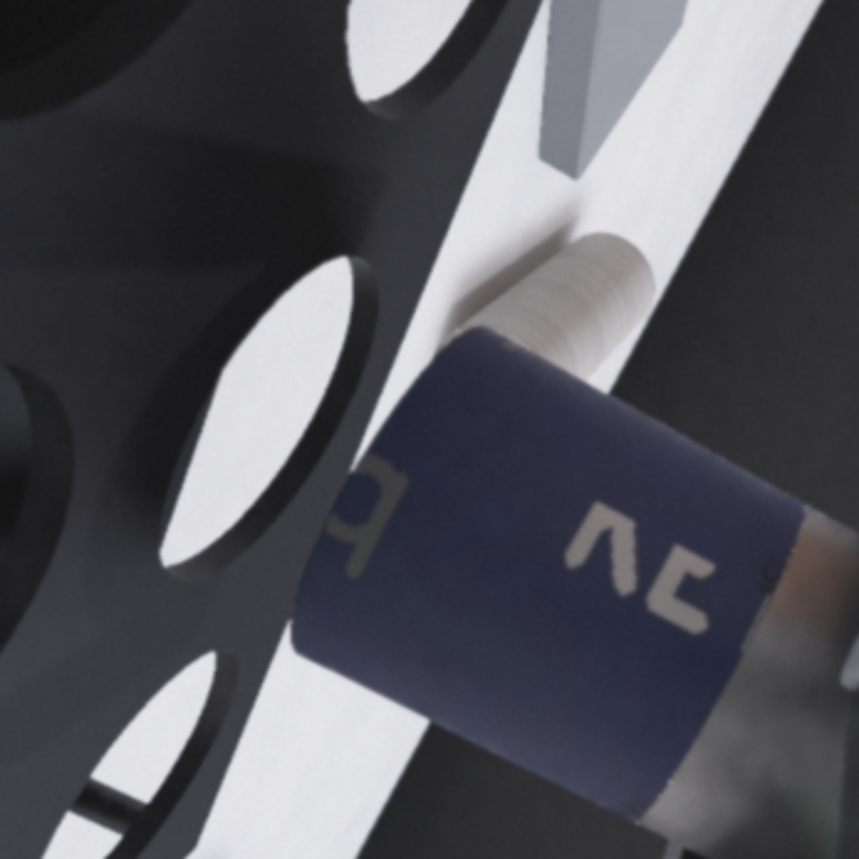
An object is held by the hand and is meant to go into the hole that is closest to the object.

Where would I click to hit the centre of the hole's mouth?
(279, 421)

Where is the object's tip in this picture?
(395, 489)

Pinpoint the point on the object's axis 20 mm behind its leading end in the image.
(600, 597)

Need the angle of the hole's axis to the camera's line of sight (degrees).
72

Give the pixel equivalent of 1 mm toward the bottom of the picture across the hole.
10.8

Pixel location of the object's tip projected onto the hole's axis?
(414, 492)

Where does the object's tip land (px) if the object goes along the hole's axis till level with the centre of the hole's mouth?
(250, 413)

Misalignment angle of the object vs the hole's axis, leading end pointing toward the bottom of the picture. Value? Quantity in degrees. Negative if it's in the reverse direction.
0

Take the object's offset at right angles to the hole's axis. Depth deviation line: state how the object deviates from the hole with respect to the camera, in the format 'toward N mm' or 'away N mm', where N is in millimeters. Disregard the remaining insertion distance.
toward 7 mm

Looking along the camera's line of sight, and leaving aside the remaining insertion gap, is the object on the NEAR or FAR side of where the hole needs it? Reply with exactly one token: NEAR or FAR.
NEAR

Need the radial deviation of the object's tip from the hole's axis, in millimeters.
7
